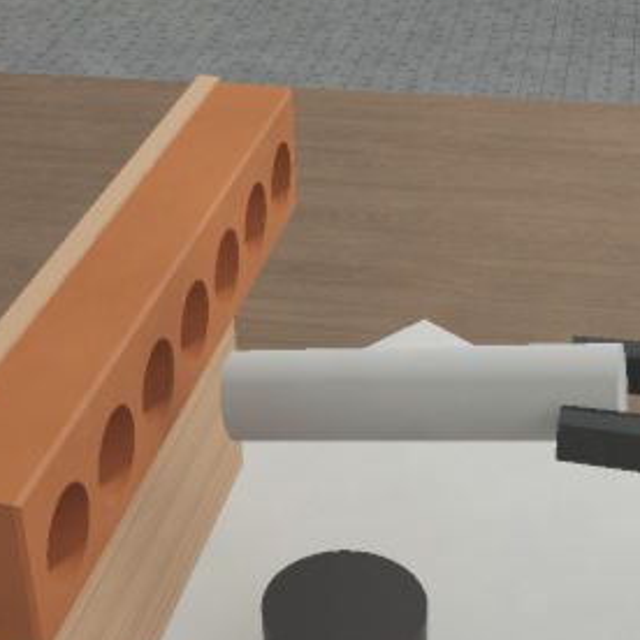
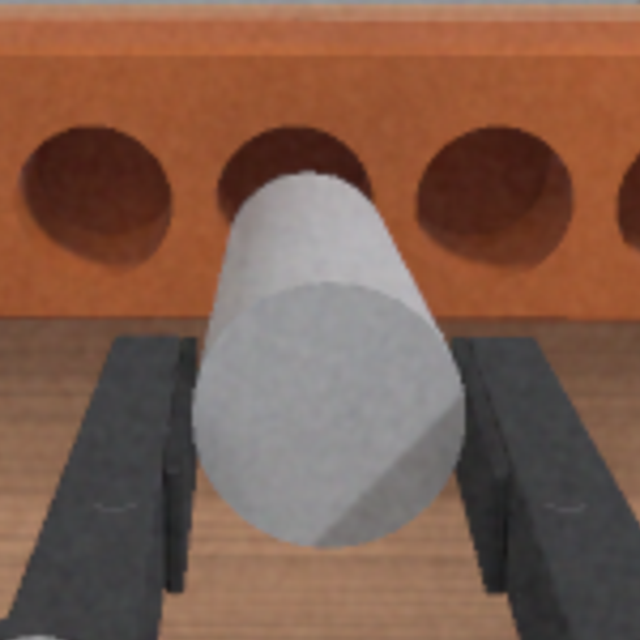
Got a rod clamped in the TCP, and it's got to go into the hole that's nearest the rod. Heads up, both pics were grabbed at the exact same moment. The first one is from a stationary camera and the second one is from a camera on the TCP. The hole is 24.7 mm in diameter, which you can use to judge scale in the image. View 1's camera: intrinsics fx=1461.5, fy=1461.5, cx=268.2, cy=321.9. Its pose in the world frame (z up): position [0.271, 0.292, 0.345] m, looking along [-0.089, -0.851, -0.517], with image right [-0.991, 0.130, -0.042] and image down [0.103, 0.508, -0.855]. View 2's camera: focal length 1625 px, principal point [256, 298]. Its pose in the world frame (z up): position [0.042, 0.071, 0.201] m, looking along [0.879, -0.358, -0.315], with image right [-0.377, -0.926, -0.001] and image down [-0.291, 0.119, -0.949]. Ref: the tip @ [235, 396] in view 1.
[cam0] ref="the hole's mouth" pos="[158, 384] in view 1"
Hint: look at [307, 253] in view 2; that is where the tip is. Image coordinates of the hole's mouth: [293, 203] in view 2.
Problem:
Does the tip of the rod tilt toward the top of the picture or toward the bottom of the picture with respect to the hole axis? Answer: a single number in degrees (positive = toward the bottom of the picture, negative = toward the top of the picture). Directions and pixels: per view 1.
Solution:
6.9
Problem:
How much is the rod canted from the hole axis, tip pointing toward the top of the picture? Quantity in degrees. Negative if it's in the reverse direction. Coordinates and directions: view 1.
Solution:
-6.9
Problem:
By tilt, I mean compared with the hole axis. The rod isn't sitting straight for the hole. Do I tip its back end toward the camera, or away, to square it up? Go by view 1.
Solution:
Away
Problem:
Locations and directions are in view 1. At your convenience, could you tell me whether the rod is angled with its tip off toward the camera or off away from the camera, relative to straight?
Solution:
Away
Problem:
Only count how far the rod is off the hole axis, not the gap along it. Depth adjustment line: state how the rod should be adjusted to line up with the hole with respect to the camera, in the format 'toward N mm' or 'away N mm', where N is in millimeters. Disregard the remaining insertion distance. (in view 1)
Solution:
toward 2.6 mm
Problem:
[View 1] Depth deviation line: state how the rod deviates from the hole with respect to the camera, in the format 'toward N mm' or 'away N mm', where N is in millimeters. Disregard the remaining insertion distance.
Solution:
away 2.6 mm
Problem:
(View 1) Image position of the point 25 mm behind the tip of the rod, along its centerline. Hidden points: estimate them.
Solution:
[328, 395]
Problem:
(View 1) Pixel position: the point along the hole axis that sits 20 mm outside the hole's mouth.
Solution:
[232, 393]
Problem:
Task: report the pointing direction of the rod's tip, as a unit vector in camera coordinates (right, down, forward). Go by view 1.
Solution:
[-0.95, 0.03, 0.32]
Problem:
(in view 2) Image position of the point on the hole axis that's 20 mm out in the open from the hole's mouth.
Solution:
[295, 239]
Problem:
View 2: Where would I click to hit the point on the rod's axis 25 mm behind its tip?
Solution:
[311, 281]
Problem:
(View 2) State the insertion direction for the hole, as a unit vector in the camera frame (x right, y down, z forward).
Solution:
[0.01, -0.31, 0.95]
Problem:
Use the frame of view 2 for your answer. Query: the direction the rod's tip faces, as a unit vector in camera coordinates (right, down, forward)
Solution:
[0.01, -0.17, 0.99]
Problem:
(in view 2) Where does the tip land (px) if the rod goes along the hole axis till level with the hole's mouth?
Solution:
[305, 216]
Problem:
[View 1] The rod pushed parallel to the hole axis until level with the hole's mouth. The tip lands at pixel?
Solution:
[161, 387]
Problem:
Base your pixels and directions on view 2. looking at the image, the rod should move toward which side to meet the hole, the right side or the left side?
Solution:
the left side
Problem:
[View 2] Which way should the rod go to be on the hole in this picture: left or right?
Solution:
left
